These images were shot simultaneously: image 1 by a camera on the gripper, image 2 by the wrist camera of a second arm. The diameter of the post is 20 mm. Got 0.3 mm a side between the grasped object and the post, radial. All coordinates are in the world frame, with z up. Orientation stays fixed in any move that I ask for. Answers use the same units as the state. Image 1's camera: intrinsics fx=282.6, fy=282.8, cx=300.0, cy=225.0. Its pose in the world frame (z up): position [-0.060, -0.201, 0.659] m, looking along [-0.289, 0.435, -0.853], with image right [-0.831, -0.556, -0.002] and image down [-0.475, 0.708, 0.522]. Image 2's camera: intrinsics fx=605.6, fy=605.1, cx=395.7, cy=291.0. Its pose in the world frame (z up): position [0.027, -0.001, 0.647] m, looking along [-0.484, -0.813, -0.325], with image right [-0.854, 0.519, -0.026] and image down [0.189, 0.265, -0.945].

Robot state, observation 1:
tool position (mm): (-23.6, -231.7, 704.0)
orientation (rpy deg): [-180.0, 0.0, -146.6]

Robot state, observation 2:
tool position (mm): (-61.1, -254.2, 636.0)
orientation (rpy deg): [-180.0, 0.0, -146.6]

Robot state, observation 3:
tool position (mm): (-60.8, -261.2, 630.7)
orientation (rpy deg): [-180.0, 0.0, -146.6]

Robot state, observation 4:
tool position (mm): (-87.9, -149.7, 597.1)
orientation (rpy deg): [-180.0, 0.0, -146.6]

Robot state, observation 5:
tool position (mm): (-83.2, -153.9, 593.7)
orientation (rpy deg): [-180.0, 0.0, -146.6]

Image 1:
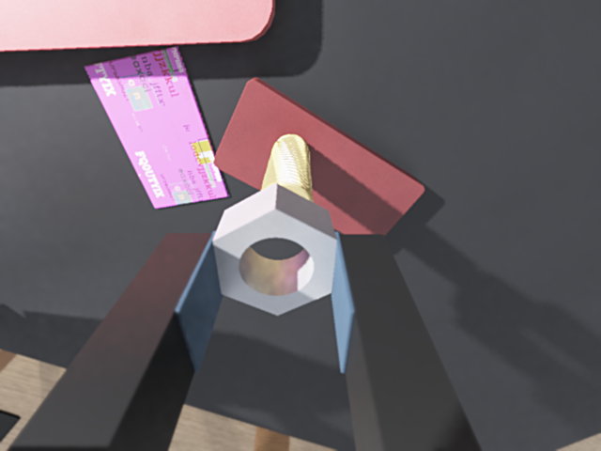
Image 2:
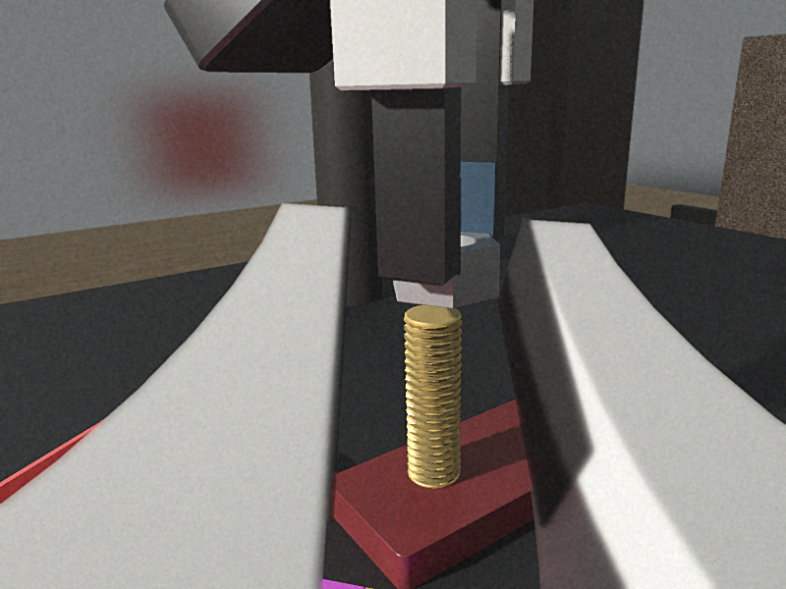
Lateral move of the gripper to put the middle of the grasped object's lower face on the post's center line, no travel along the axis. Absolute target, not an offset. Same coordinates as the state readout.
(-82.2, -159.1, 593.7)

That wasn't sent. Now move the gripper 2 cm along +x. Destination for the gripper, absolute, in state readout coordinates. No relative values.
(-63.2, -153.9, 593.7)

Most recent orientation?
[-180.0, 0.0, -146.6]

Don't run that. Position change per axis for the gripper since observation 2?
(-22.1, 100.3, -42.3)

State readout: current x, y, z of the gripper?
(-83.2, -153.9, 593.7)
